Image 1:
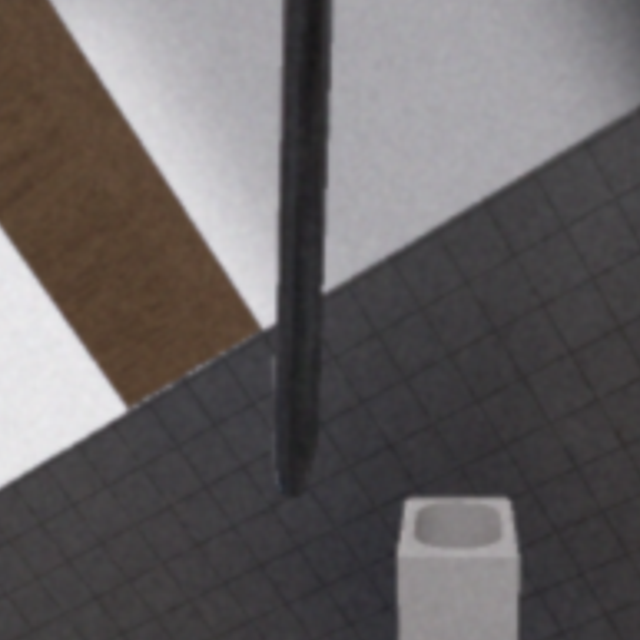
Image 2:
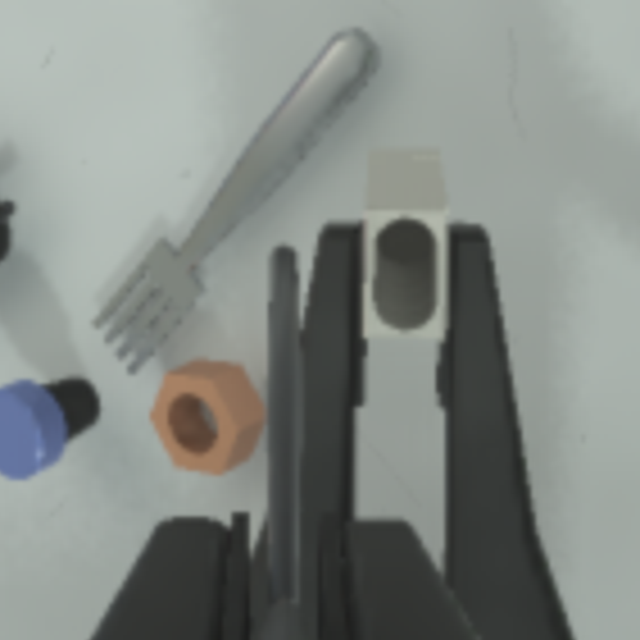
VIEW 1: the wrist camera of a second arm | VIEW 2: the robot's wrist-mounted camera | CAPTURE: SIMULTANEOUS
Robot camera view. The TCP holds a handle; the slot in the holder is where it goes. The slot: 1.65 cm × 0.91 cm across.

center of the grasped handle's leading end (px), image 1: (294, 488)
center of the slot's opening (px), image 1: (458, 523)
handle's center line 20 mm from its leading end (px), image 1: (300, 295)
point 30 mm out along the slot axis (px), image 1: (458, 230)
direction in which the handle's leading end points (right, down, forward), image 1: [-0.07, 0.96, 0.28]
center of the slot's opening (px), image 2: (405, 274)
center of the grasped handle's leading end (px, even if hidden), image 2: (284, 276)
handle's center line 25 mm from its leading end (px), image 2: (284, 332)
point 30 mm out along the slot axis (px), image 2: (407, 342)
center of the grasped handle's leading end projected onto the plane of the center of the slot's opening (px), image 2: (285, 268)
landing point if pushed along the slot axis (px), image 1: (296, 522)
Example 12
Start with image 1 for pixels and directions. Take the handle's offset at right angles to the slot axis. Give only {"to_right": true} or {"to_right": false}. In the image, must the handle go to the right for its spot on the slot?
{"to_right": true}
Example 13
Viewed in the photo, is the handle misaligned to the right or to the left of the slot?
Left
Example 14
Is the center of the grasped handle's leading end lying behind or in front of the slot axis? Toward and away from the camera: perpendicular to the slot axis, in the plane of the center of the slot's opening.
behind
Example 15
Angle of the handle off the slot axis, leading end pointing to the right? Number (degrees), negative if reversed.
-4
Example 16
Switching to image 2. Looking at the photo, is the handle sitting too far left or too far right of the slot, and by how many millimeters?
Too far left, 17.0 mm
